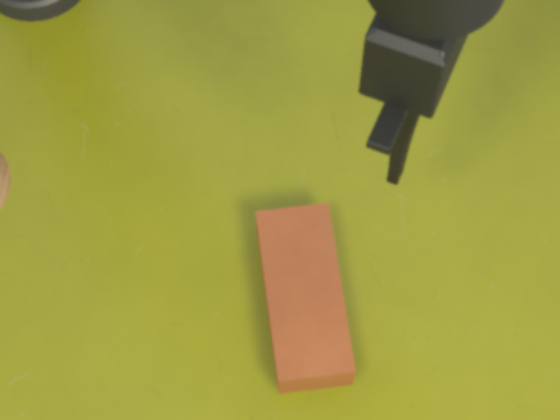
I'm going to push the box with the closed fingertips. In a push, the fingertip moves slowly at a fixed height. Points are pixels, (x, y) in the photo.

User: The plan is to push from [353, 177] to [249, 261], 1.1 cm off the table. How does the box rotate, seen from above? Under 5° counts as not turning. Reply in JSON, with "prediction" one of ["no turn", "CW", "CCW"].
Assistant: {"prediction": "CCW"}
